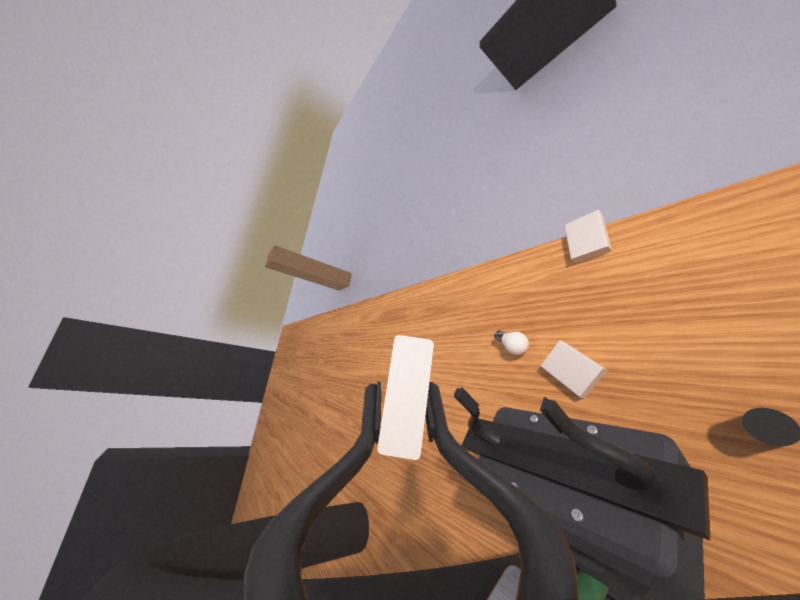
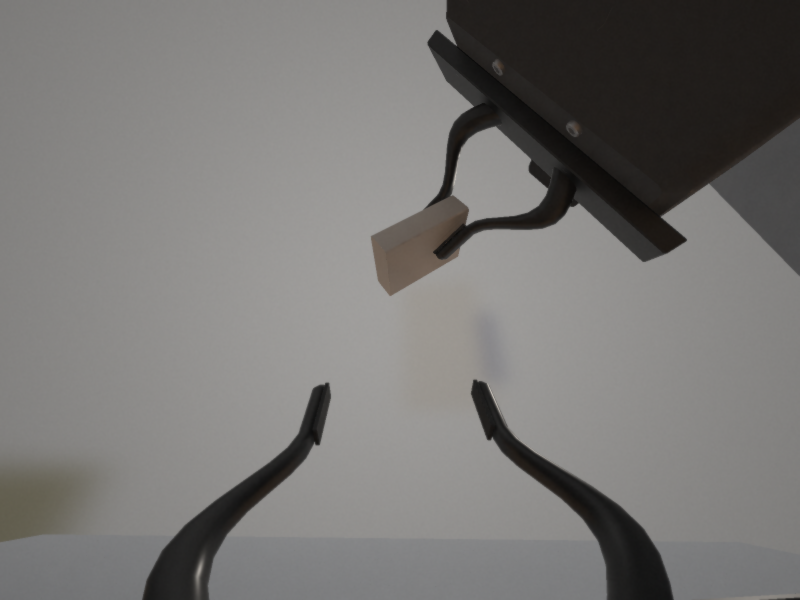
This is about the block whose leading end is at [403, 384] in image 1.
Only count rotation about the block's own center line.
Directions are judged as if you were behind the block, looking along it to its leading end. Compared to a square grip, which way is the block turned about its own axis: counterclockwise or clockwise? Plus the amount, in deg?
Clockwise, 10°
